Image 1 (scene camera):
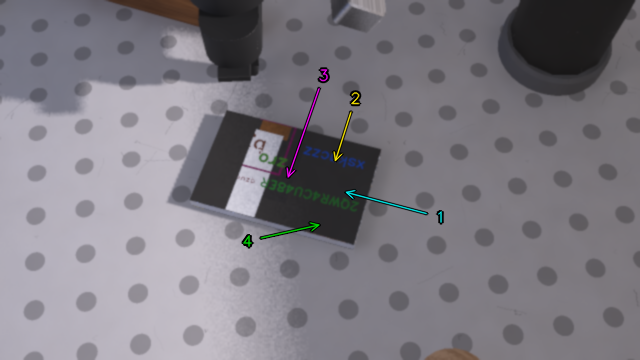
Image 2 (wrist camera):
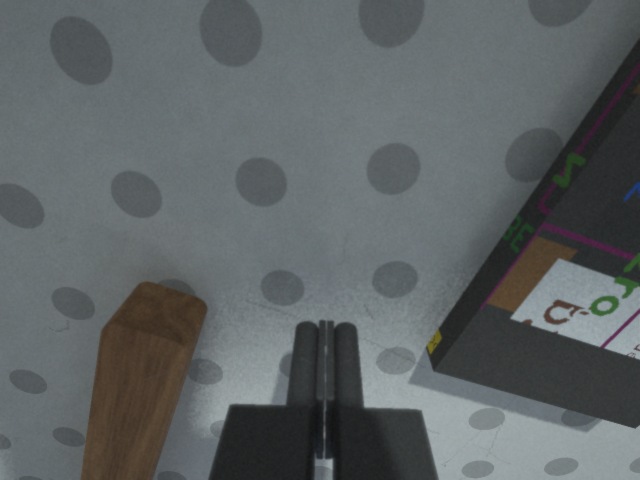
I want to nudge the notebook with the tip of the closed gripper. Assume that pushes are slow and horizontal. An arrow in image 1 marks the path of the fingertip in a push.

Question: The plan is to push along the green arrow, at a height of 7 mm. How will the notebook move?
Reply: It slides, and turns counterclockwise by about 15° (seen from above).

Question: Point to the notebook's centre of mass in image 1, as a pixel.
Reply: (287, 177)
